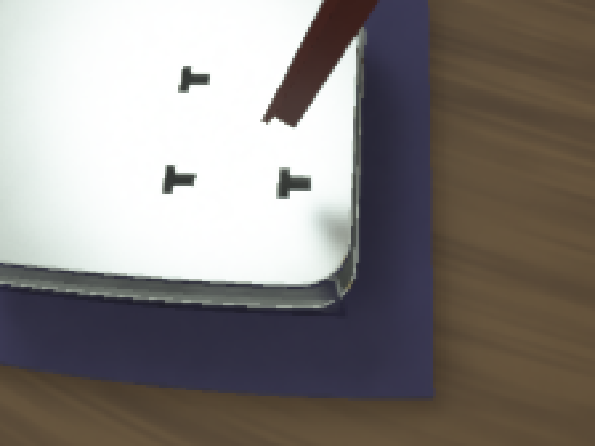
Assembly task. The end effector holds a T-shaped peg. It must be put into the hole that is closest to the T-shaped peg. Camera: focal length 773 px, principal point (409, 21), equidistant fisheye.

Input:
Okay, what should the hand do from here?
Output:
Swing the T-shaped peg's upper end 18° left and 12° away from the camera, pivoting on its tip. Turn it 22° counterclockwise, as seen from its upper end. Move the T-shaped peg 2.0 mm left and 4.1 mm toward the camera. Then slide it straight in.
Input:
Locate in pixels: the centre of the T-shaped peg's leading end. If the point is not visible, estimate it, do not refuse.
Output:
(283, 116)
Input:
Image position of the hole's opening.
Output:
(294, 182)
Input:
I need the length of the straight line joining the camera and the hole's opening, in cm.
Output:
18.0 cm
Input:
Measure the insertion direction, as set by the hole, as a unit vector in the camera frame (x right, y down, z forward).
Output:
[0.00, 0.58, 0.82]
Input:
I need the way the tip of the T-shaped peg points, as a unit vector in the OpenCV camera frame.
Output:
[-0.35, 0.47, 0.81]
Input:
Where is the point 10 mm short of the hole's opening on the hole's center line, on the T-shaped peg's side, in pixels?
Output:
(288, 164)
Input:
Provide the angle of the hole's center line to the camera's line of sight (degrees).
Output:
25°
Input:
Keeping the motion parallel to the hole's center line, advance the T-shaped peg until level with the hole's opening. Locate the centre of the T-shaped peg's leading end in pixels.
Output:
(297, 165)
